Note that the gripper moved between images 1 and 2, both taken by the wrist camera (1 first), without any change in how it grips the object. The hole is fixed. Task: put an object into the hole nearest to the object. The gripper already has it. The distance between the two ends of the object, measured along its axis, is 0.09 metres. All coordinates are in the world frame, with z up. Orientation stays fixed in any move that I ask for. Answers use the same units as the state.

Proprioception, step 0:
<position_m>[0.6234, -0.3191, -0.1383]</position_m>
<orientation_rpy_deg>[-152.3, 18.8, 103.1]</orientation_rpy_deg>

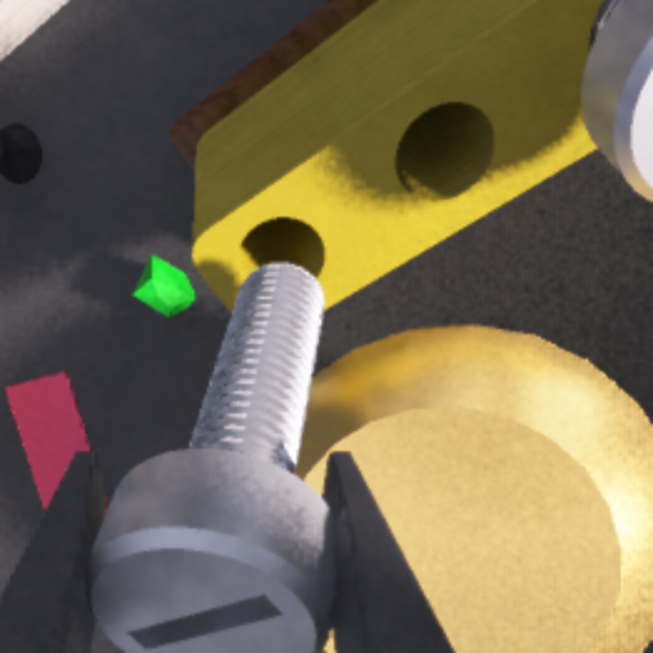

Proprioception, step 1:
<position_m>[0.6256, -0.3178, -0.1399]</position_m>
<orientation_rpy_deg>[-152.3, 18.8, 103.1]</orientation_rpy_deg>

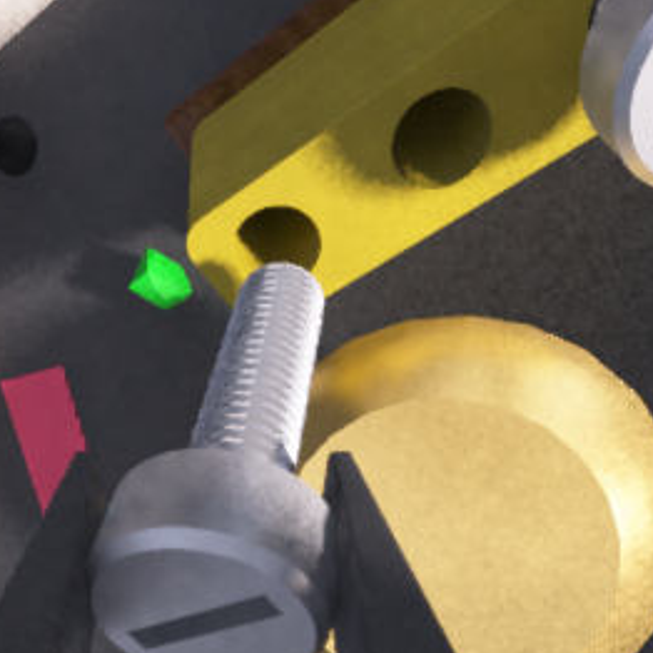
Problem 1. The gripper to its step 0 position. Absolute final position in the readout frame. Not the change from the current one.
[0.6234, -0.3191, -0.1383]
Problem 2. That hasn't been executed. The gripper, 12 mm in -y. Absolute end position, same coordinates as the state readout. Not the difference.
[0.6256, -0.3298, -0.1399]
